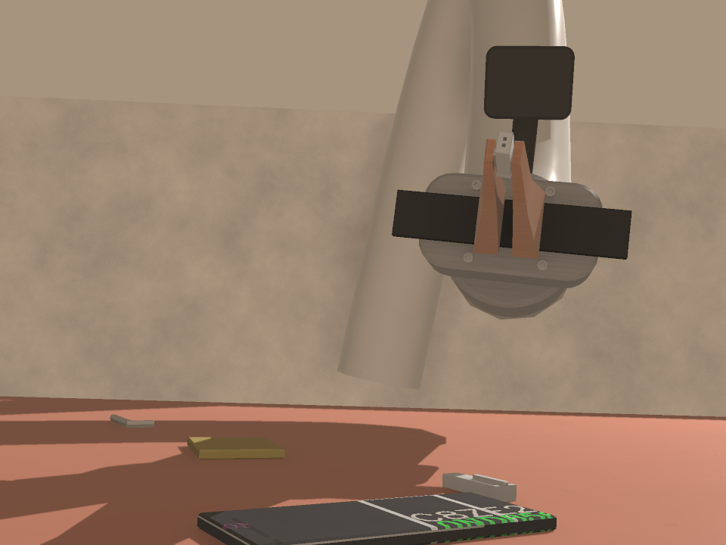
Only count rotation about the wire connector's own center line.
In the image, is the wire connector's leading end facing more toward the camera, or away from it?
Toward
